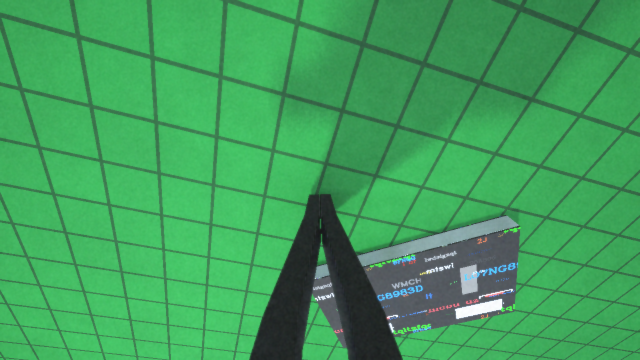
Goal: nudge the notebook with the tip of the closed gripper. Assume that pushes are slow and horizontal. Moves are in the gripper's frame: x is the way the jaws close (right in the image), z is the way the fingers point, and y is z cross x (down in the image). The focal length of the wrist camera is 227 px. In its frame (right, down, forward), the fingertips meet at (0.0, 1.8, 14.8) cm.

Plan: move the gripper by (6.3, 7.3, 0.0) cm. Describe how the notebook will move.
It slides along with almost no turn.
